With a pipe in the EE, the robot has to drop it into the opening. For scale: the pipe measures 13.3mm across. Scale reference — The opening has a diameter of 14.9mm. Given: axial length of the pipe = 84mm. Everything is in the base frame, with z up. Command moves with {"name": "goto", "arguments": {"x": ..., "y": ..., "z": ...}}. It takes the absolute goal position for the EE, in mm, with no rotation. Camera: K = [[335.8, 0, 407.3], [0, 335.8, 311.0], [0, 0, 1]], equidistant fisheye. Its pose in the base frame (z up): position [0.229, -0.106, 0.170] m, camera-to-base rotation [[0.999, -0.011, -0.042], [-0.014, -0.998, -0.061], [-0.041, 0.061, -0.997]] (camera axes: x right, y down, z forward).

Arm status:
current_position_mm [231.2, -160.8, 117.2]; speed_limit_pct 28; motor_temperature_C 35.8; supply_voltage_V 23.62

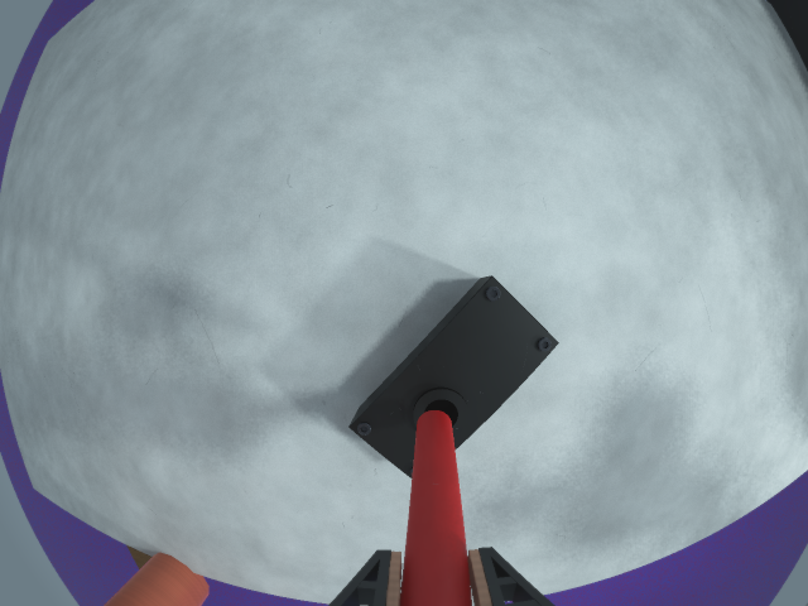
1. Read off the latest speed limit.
28%

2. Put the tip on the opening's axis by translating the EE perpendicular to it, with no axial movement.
{"name": "goto", "arguments": {"x": 234.7, "y": -163.5, "z": 117.2}}
